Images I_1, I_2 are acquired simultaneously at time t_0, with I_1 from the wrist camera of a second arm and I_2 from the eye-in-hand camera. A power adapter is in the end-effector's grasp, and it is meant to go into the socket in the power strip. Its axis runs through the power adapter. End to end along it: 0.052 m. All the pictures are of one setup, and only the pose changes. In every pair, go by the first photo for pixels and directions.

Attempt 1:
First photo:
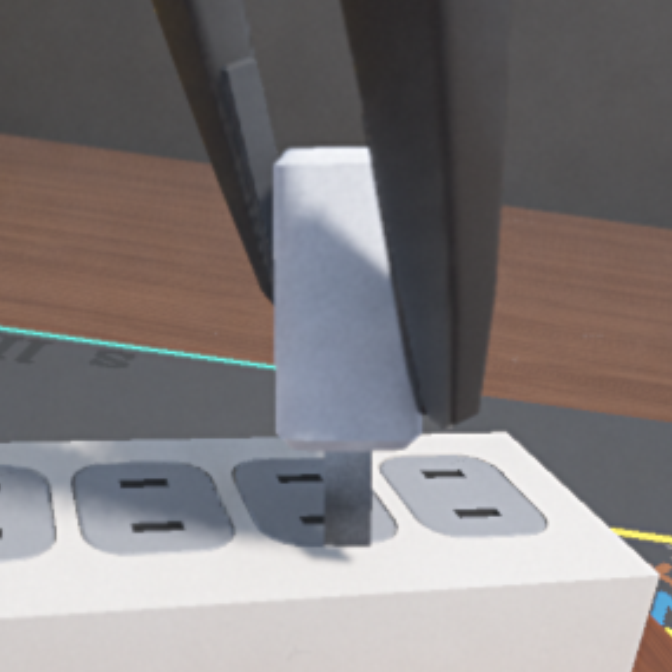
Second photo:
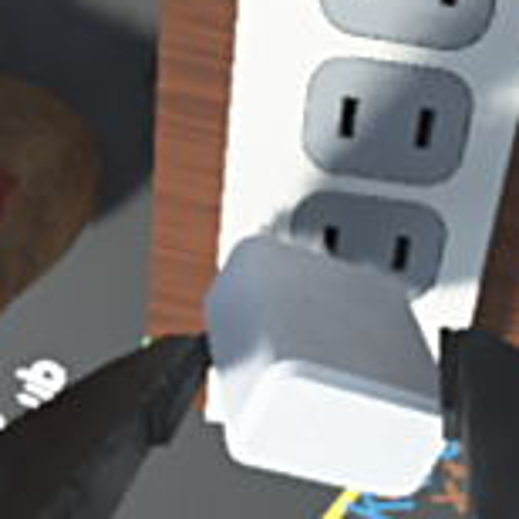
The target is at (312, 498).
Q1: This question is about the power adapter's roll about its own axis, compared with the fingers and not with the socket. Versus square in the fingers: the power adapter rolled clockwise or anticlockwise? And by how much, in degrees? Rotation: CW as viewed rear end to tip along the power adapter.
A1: clockwise, 31 degrees
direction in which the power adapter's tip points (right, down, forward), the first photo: [0.01, 0.99, 0.16]

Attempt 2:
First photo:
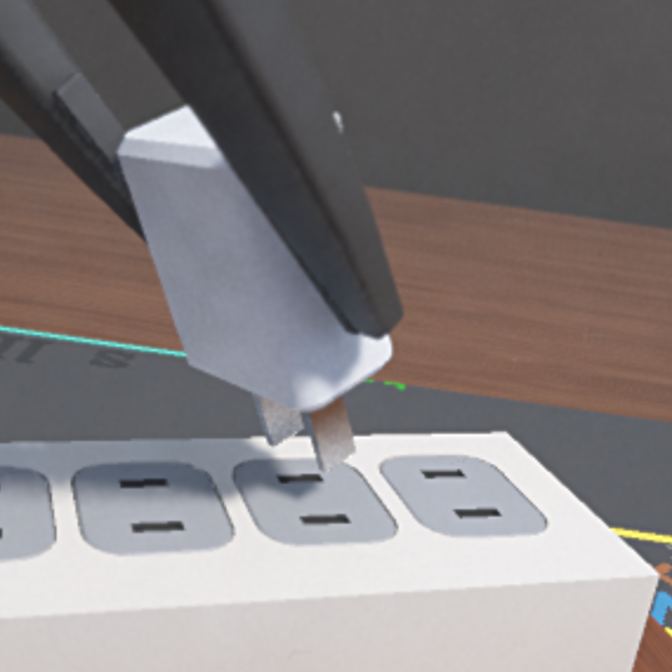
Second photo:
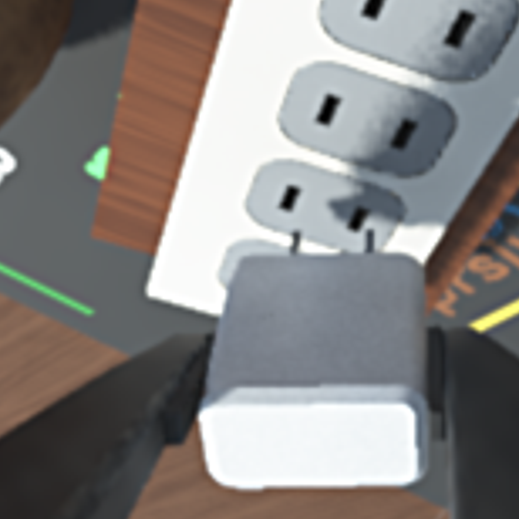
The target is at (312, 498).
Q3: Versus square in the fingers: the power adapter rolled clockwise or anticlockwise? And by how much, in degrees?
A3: 0 degrees
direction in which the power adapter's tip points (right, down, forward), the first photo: [0.26, 0.85, 0.46]

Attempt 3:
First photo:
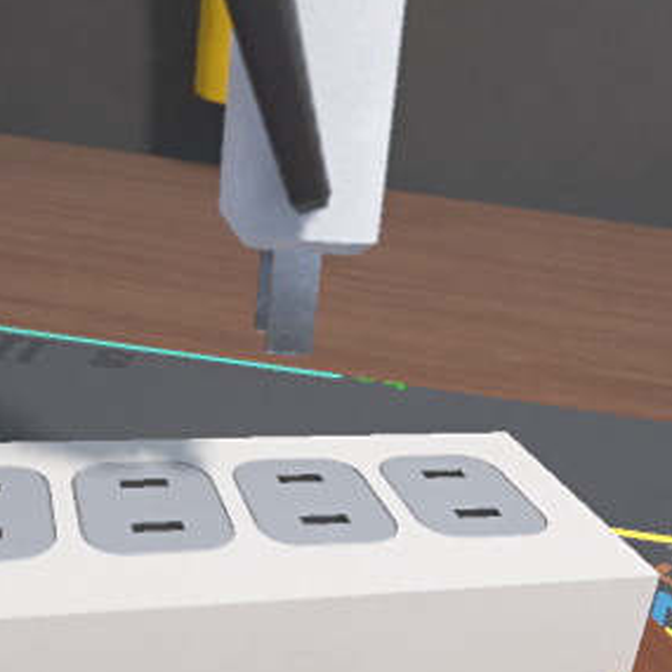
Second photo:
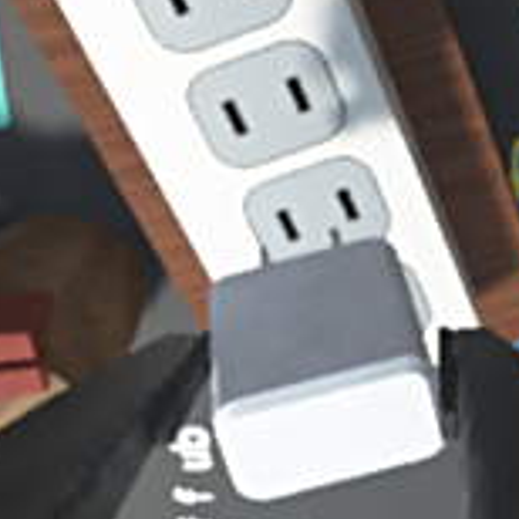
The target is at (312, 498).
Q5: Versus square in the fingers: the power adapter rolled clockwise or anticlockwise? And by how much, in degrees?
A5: anticlockwise, 10 degrees
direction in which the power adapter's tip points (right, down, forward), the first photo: [-0.08, 0.96, 0.27]

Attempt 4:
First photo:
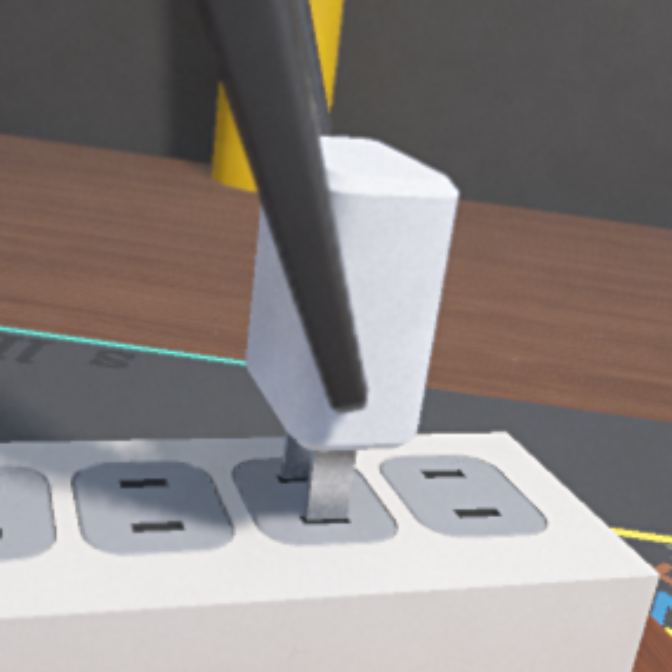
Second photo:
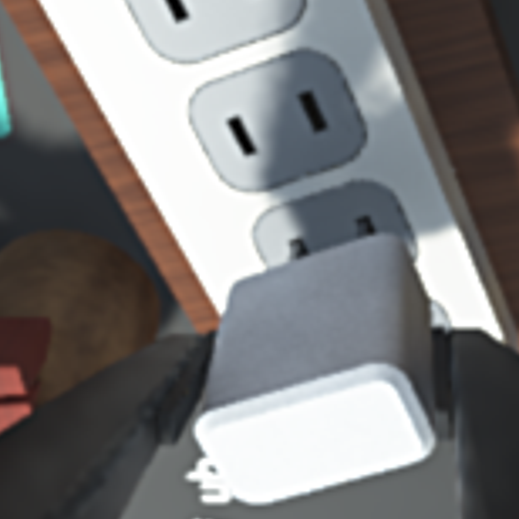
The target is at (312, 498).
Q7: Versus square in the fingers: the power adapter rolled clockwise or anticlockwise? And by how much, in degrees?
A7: anticlockwise, 19 degrees
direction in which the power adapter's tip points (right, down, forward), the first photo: [-0.10, 0.92, 0.38]

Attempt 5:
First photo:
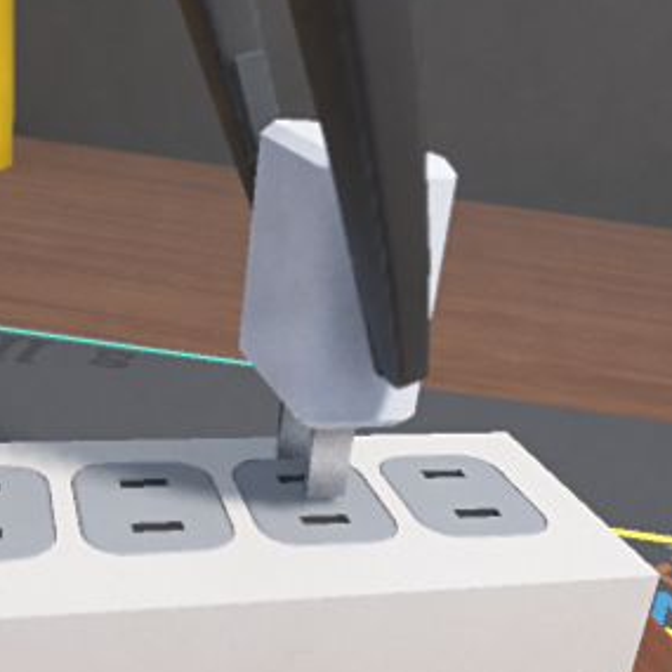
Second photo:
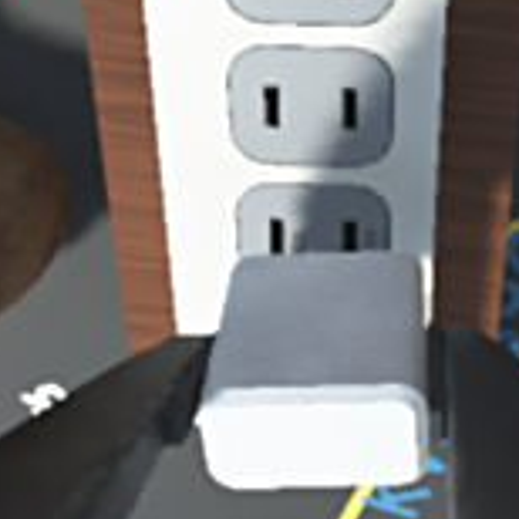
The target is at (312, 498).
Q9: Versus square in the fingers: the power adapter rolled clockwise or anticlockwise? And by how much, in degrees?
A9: anticlockwise, 1 degree
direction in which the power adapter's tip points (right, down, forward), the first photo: [-0.10, 0.92, 0.37]
